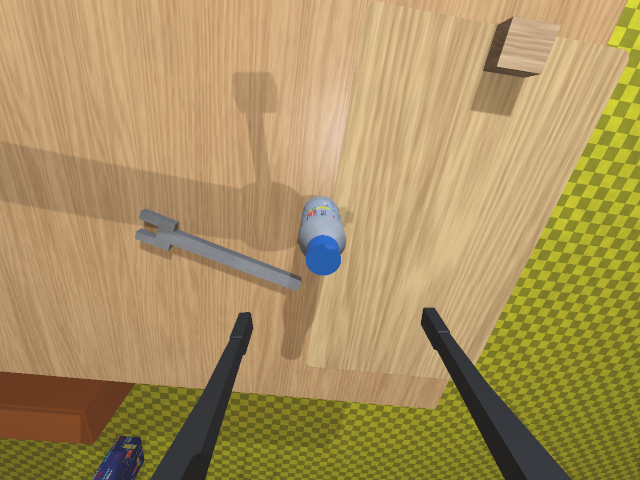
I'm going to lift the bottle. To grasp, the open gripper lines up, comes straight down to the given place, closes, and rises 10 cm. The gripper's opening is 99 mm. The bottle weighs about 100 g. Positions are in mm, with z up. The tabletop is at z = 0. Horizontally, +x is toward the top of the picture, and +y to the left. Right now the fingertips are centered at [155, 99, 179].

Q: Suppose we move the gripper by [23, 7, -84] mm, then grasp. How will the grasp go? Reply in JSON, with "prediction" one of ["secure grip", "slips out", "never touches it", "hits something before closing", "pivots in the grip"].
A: {"prediction": "slips out"}

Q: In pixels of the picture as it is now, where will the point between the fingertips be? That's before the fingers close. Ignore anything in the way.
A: [321, 229]
